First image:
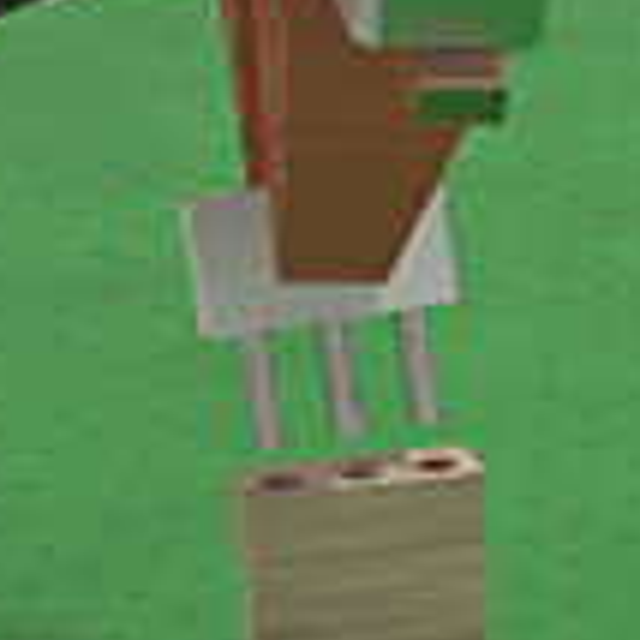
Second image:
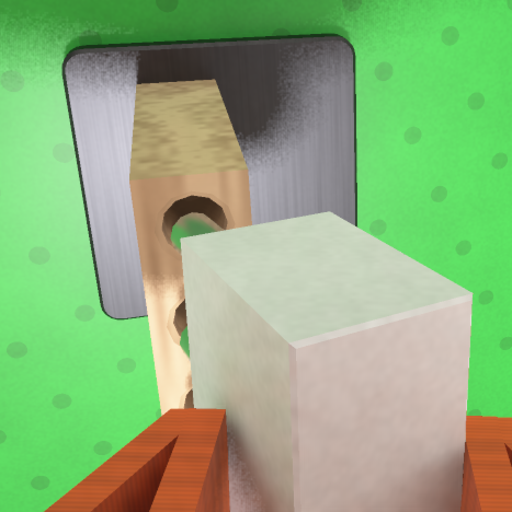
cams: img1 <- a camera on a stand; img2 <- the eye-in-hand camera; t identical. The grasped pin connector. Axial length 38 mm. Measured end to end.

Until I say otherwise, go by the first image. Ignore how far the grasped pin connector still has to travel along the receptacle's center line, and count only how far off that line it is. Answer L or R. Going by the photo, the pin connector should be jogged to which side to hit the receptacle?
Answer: R
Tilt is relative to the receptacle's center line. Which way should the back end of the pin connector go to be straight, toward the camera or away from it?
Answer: Toward the camera, by 15°.
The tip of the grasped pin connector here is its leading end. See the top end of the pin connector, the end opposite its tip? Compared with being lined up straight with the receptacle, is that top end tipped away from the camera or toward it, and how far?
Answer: Away from the camera, 15 degrees.
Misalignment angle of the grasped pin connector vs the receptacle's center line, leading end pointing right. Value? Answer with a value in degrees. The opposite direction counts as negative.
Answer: +7
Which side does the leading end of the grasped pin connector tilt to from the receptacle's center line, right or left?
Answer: Right
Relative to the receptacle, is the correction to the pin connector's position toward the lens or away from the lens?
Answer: Away from the lens
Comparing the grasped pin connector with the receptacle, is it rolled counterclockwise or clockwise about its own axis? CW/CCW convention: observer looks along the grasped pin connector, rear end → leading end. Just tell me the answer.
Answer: Clockwise
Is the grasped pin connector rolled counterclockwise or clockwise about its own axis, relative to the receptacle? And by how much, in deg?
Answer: Clockwise, 2°
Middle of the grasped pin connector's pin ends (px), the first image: (348, 436)
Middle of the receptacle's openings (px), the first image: (358, 470)
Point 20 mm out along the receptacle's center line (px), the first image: (353, 344)
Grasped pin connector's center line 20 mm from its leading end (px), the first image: (326, 302)
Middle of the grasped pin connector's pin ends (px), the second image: (201, 338)
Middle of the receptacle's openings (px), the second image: (205, 321)
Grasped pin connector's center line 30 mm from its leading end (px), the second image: (333, 500)
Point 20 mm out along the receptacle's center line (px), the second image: (219, 430)
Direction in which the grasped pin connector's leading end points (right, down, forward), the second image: [-0.52, -0.27, 0.81]
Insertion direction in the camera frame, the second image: [-0.27, -0.37, 0.89]
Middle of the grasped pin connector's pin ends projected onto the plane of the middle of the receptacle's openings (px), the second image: (198, 311)
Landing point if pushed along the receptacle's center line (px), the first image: (349, 473)
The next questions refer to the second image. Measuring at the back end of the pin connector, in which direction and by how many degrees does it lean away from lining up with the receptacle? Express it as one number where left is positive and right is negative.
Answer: -16°
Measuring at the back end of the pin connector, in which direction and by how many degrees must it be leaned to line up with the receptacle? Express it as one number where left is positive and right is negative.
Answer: +16°
